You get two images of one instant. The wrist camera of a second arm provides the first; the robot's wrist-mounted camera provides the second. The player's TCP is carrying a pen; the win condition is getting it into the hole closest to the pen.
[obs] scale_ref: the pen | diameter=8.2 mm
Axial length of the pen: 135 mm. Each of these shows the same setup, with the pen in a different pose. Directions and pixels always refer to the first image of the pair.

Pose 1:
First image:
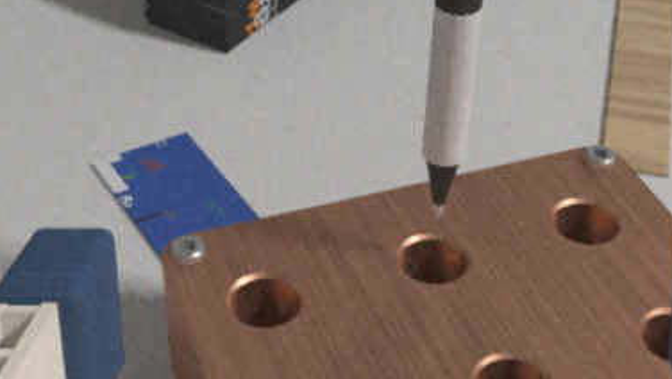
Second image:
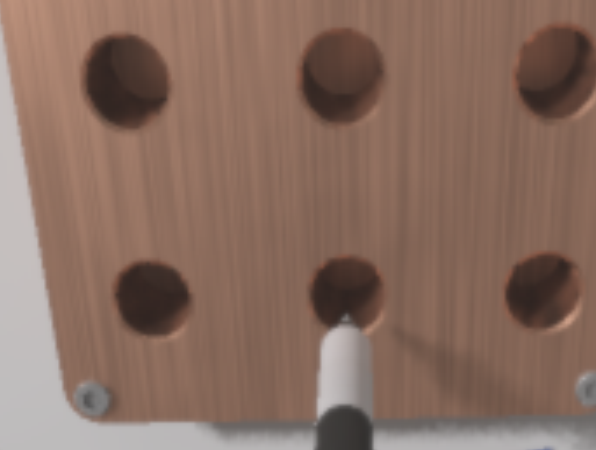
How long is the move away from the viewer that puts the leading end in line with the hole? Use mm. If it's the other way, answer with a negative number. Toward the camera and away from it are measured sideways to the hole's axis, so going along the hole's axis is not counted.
0
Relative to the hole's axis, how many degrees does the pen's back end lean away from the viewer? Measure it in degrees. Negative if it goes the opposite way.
0
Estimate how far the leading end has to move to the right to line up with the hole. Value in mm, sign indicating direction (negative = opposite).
0
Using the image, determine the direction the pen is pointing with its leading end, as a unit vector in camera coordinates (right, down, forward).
[-0.05, 0.78, 0.62]
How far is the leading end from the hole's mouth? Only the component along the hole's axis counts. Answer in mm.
11 mm

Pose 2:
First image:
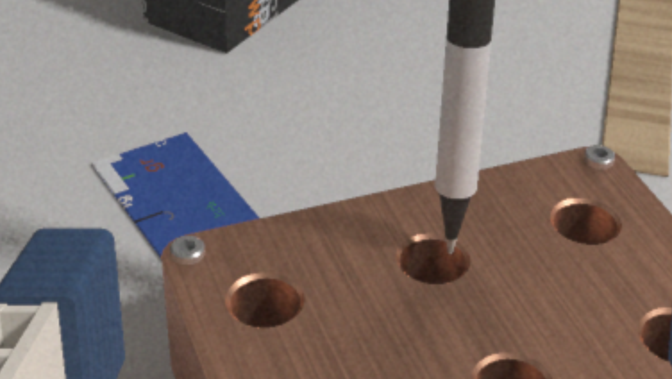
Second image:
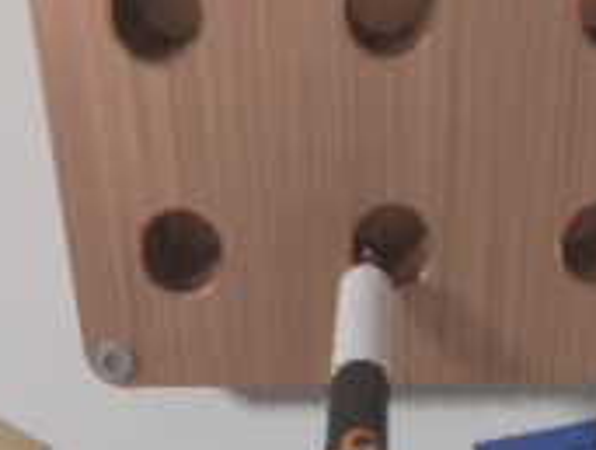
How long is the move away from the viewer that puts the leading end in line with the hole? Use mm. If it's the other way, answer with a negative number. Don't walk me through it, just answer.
-2
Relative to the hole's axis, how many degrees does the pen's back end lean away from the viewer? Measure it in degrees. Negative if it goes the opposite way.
5
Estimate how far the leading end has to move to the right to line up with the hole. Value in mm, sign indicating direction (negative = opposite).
-3
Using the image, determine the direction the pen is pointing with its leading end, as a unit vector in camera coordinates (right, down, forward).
[-0.05, 0.84, 0.54]
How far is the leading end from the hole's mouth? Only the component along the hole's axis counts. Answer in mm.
0 mm
